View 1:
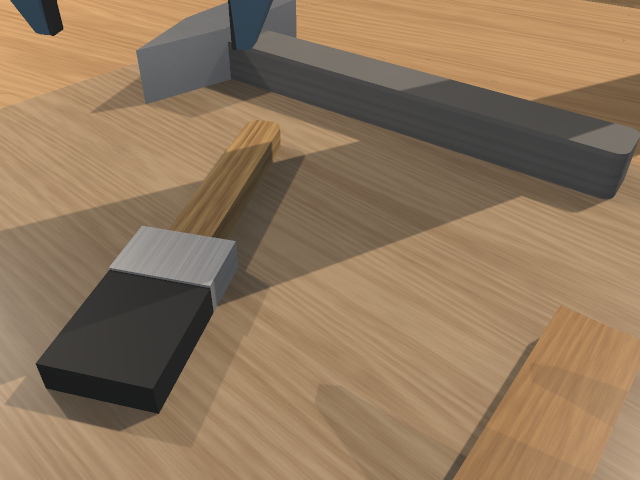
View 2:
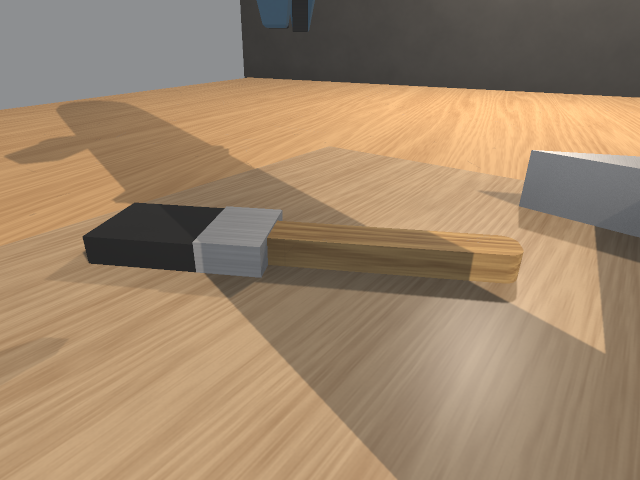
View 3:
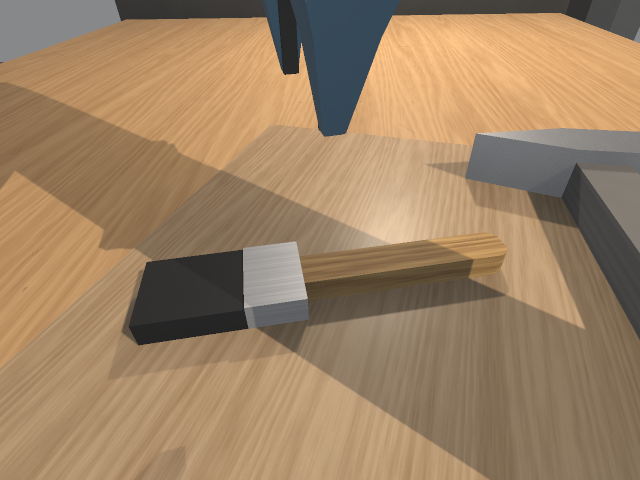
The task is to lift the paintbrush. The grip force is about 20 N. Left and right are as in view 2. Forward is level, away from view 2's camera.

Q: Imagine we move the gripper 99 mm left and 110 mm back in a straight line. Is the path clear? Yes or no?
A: Yes
